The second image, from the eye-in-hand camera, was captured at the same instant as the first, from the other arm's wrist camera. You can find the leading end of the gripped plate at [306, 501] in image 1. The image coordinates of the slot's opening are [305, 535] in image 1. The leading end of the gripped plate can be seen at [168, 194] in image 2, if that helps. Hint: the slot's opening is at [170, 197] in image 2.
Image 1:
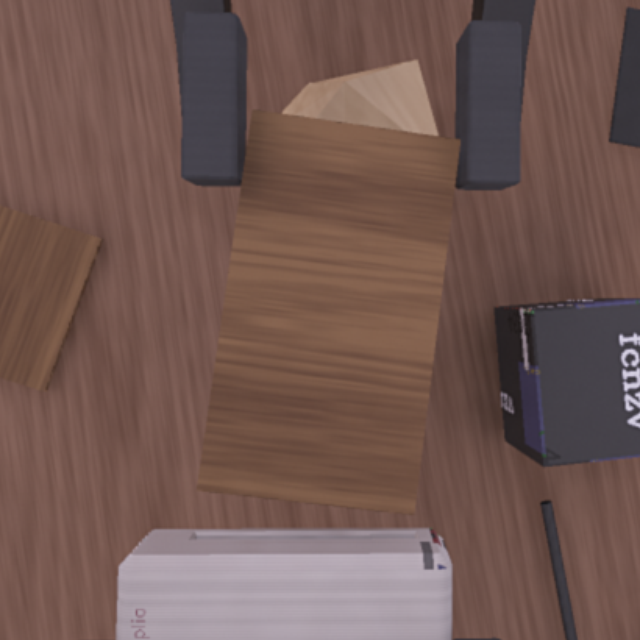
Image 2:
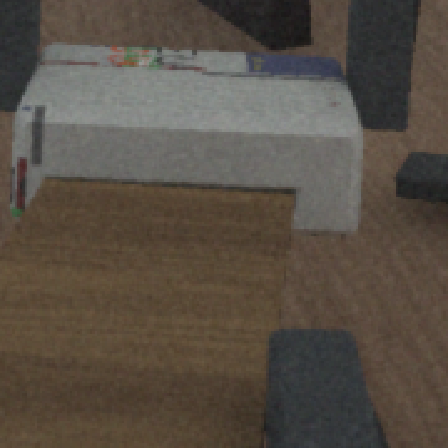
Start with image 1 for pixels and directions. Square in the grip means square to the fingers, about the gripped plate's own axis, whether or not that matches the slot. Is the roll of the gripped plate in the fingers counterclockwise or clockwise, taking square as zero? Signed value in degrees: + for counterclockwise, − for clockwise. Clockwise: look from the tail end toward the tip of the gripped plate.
0

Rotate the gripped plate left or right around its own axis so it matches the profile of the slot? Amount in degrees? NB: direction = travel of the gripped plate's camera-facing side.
Left, 2 degrees

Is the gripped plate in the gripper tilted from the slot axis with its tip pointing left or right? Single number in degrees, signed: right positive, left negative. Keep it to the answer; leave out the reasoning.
-7

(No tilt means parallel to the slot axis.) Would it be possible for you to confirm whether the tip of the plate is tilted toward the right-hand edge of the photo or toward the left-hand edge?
It is tilted toward the left-hand edge.

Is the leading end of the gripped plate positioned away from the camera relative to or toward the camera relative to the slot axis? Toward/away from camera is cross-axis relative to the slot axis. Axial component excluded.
Toward

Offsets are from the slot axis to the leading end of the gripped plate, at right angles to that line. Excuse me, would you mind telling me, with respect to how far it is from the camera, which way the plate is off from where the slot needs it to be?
Too near the camera
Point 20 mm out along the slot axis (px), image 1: [307, 424]
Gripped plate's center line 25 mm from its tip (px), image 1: [325, 362]
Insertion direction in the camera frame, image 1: [-0.01, 1.00, -0.08]
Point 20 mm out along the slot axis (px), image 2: [166, 255]
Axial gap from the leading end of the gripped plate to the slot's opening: 6.8 mm
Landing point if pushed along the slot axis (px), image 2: [169, 176]
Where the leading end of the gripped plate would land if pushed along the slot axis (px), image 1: [305, 540]
